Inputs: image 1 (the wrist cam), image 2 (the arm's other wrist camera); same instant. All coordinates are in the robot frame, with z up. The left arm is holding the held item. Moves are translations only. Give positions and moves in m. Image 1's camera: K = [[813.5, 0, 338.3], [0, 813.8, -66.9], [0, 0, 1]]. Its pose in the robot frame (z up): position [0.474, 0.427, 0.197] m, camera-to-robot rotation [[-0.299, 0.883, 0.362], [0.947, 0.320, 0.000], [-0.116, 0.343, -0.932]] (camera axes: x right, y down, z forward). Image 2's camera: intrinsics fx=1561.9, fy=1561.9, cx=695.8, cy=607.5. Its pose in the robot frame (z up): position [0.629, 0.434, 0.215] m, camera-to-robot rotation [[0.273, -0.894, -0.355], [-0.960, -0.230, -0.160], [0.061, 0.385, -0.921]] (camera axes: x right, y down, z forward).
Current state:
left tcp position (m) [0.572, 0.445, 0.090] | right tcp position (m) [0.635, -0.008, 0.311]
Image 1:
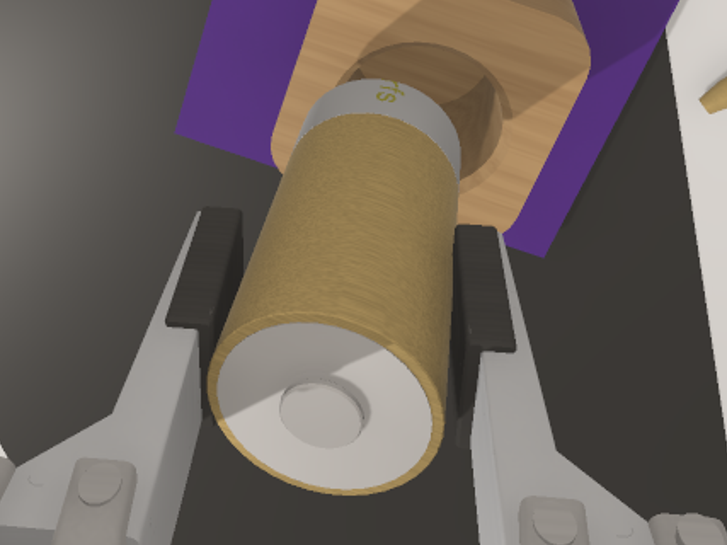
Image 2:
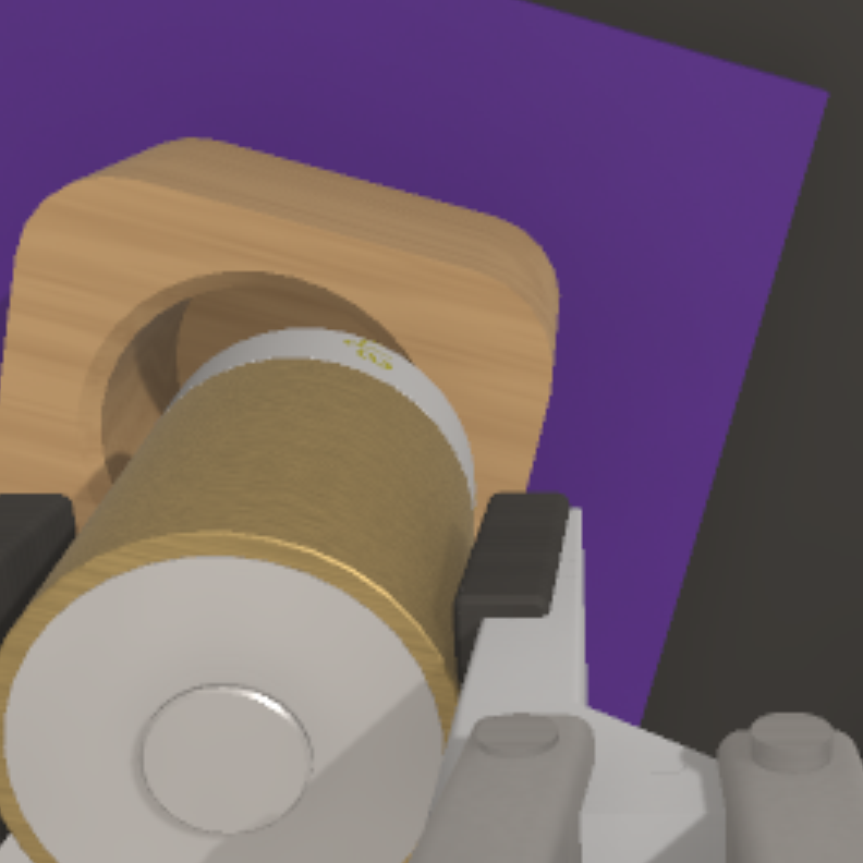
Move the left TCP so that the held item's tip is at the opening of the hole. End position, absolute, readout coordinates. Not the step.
[0.570, 0.453, 0.079]
